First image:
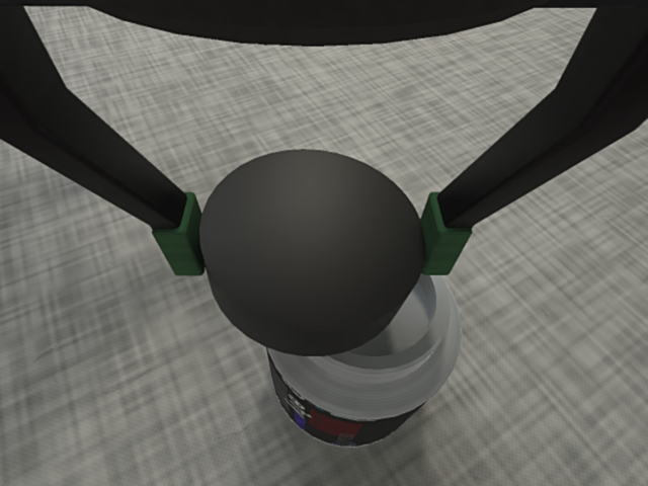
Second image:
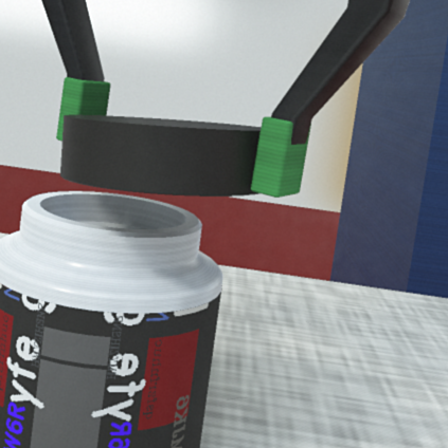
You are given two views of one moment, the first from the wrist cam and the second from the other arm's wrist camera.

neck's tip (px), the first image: [367, 289]
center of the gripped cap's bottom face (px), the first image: [309, 259]
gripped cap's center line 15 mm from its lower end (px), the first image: [315, 228]
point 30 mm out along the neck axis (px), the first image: [384, 232]
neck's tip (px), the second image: [113, 210]
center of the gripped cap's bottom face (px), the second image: [165, 180]
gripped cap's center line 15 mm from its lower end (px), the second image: [169, 127]
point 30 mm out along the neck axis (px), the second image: [126, 110]
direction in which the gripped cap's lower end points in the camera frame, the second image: [-0.07, 1.00, 0.04]
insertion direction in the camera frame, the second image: [-0.13, 0.99, 0.09]
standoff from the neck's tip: 12.9 mm
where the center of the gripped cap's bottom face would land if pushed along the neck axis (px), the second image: [160, 225]
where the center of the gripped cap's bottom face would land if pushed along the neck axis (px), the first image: [308, 281]
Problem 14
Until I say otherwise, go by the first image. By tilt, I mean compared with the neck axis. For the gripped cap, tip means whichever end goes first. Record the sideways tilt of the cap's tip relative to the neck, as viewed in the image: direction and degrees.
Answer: Left, 5°
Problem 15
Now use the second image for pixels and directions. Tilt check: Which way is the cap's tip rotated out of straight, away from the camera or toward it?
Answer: The tip is rotated 3° toward the camera.
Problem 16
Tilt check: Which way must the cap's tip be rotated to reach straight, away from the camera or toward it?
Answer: The tip must be rotated 3° away from the camera.
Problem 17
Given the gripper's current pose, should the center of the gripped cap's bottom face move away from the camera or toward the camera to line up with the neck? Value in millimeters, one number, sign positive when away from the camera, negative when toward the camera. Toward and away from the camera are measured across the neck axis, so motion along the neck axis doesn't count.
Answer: 13.3
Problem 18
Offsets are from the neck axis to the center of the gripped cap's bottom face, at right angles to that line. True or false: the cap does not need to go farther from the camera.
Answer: False
